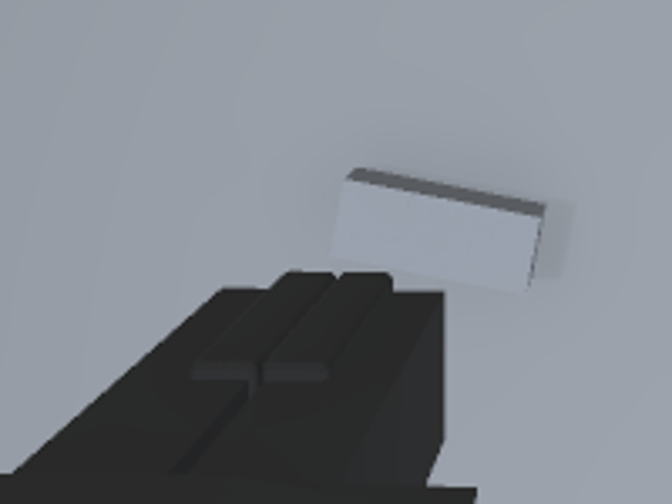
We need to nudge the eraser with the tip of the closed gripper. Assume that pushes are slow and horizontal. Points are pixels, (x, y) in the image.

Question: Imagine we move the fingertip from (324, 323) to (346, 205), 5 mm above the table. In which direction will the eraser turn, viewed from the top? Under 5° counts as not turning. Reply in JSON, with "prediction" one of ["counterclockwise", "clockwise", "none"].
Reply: {"prediction": "clockwise"}

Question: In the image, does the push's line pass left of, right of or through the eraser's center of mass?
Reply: Left of it

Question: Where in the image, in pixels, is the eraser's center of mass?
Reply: (439, 229)

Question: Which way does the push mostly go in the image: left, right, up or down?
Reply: up
